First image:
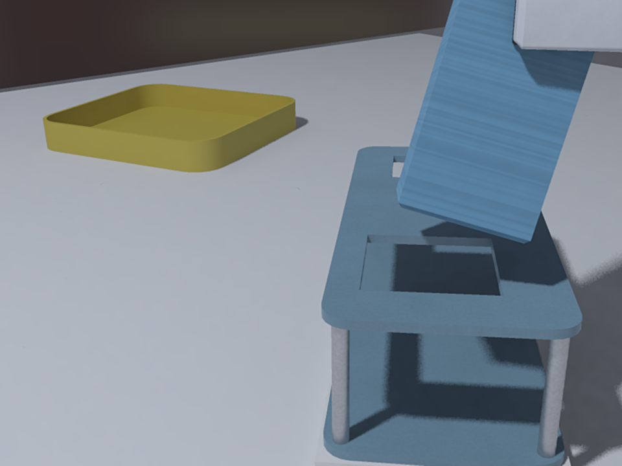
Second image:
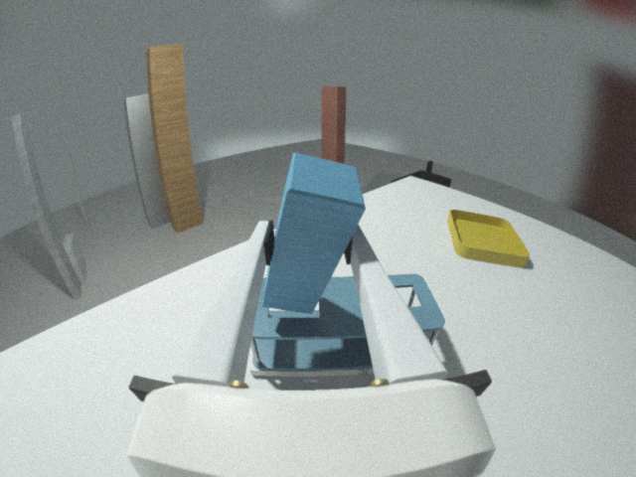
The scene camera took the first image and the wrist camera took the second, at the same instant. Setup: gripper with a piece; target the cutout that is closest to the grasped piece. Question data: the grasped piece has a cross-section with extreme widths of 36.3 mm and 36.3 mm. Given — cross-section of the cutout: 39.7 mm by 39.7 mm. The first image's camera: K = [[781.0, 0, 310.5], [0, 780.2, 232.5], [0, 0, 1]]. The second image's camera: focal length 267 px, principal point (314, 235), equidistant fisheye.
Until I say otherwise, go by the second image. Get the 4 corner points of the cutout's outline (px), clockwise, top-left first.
(272, 284), (317, 284), (319, 317), (267, 317)

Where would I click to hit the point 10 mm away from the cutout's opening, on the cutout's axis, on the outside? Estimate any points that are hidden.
(293, 290)

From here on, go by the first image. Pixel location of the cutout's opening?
(429, 262)

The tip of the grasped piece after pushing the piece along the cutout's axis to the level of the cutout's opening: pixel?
(453, 267)

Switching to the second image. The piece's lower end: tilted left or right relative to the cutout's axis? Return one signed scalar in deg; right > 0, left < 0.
-12.7

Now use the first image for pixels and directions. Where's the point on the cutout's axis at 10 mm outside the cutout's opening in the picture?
(431, 232)

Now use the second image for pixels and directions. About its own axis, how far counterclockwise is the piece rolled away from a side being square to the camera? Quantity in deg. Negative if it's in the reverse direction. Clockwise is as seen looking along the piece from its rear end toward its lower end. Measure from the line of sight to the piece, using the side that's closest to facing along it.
11.4

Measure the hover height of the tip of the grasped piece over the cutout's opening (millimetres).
16.3 mm

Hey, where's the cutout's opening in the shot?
(294, 299)

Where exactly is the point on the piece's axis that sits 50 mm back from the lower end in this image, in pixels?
(303, 247)

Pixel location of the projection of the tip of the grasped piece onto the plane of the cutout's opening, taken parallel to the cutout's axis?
(289, 305)

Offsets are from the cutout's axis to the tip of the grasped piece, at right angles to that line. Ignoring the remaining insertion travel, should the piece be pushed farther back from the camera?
Yes.

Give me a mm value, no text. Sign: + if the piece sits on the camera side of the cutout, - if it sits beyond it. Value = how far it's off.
6.6

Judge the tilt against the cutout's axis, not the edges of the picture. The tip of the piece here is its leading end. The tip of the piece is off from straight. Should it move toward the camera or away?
toward

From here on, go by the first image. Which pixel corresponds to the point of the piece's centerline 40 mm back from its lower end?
(499, 81)

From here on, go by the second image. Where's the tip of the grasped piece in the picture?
(288, 290)

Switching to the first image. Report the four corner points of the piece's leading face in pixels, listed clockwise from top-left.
(398, 194), (504, 225), (523, 243), (401, 207)

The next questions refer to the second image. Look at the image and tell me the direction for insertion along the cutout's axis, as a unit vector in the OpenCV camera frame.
[0.00, 0.87, 0.50]

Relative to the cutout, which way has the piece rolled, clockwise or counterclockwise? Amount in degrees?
counterclockwise, 0.2 deg

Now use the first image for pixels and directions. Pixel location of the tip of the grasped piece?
(456, 217)

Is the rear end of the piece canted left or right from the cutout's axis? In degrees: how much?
right, 14.3 deg

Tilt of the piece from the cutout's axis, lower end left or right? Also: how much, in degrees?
left, 14.3 deg
